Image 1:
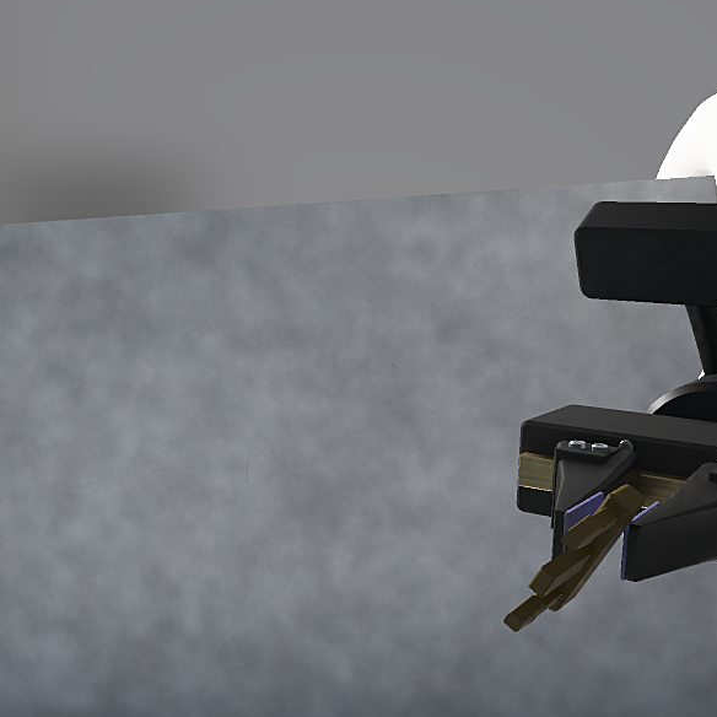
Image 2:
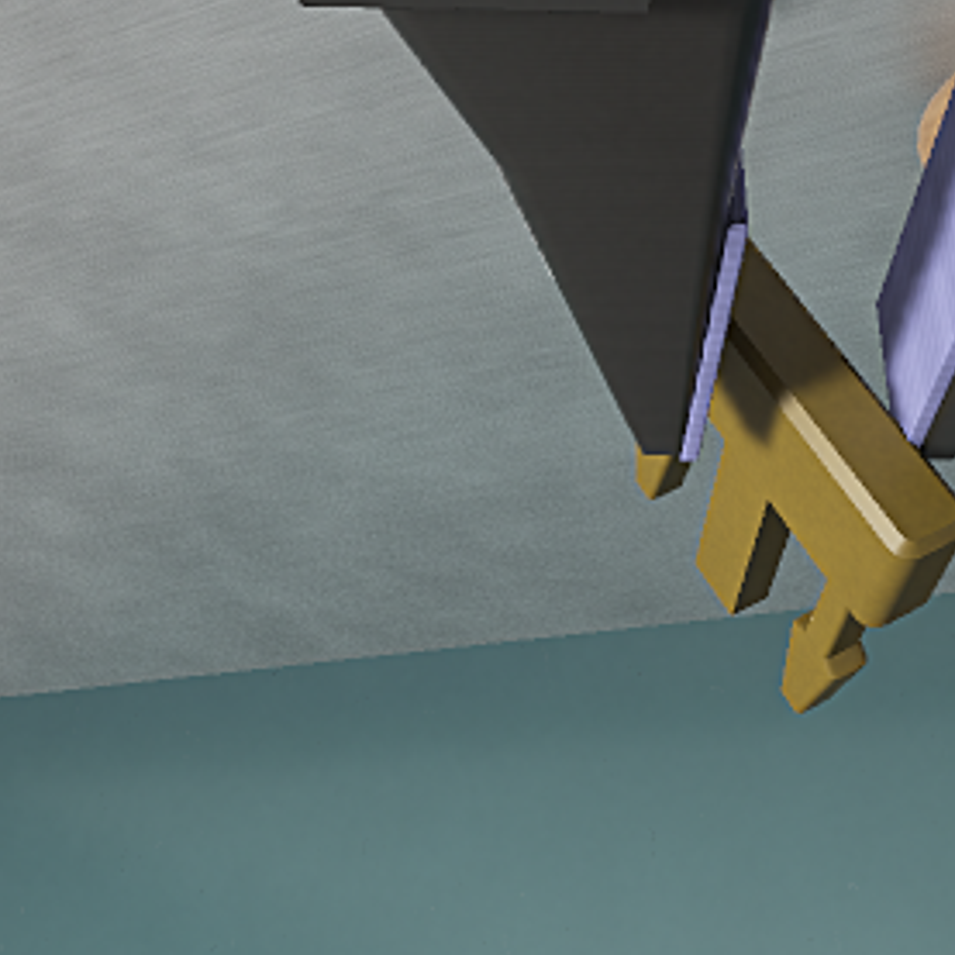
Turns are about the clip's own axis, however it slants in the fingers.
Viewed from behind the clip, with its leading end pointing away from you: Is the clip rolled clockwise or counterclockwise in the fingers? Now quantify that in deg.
Counterclockwise, 29.7 degrees
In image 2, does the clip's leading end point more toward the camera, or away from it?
Away
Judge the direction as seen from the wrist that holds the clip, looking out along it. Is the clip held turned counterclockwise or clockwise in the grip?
Counterclockwise
